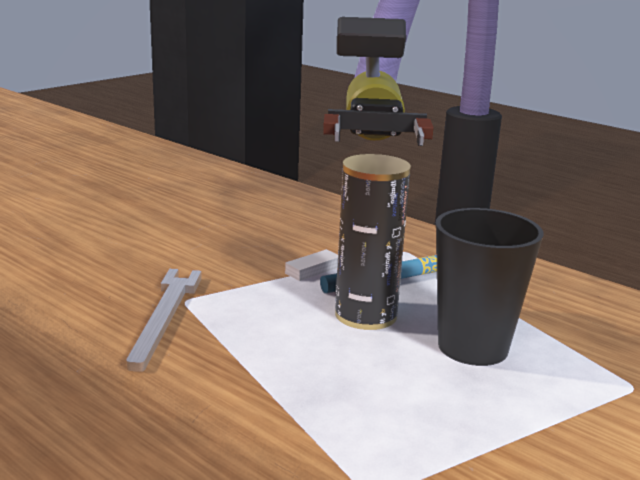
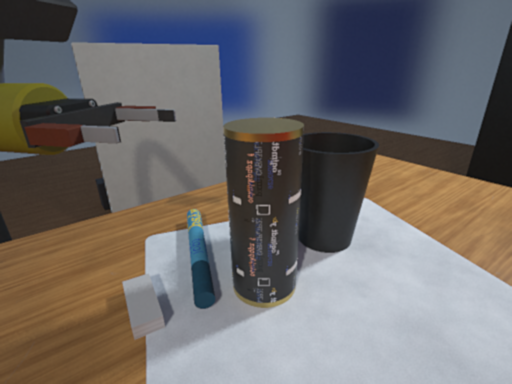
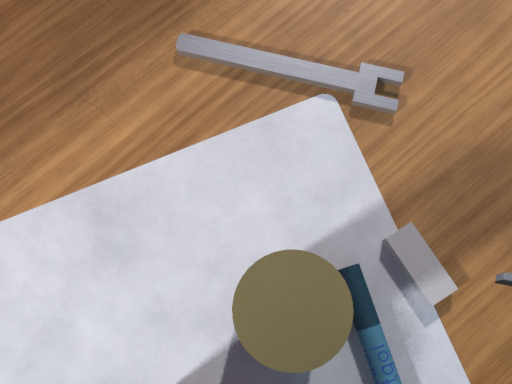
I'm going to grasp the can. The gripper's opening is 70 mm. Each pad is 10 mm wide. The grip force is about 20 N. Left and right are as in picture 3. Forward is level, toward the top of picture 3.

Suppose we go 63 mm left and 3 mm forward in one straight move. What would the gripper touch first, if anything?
Nothing
